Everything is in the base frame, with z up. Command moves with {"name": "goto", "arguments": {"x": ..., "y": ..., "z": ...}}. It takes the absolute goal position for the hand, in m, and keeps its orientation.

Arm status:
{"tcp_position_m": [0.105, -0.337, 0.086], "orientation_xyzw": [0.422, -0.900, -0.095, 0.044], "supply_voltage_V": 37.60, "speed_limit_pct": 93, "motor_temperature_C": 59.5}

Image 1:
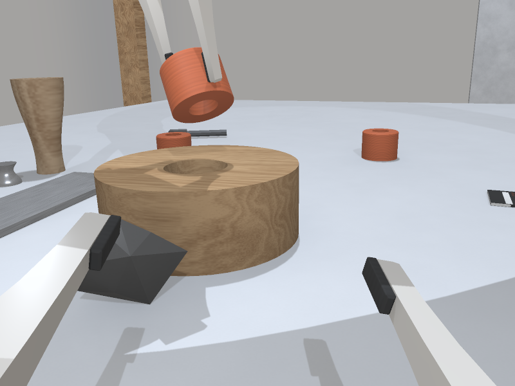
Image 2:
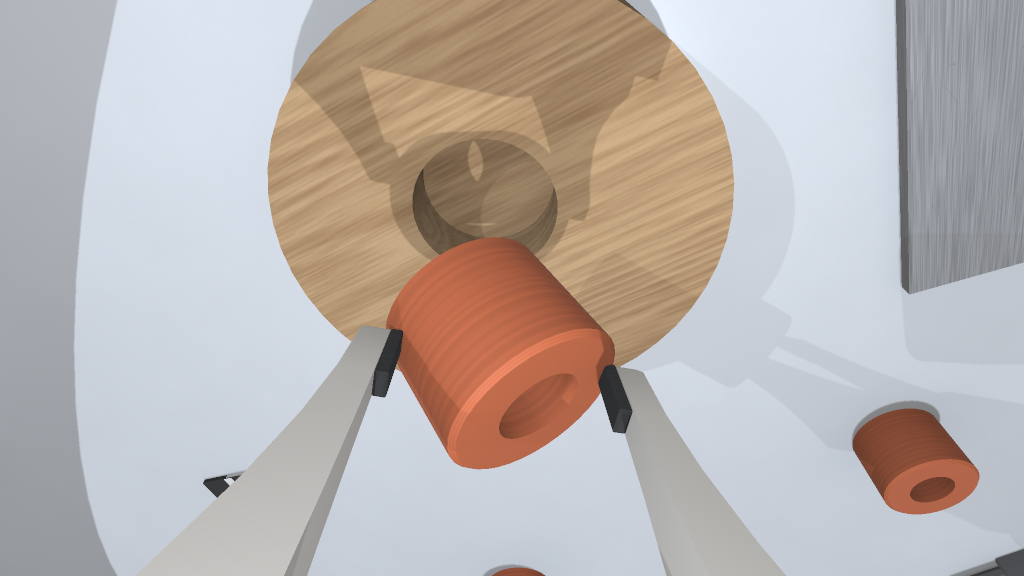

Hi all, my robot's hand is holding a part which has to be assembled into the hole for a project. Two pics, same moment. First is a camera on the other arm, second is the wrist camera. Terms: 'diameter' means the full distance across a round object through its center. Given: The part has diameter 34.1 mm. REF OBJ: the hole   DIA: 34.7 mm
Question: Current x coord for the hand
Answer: 0.105 m
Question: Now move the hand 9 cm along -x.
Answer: {"name": "goto", "arguments": {"x": 0.015, "y": -0.337, "z": 0.086}}
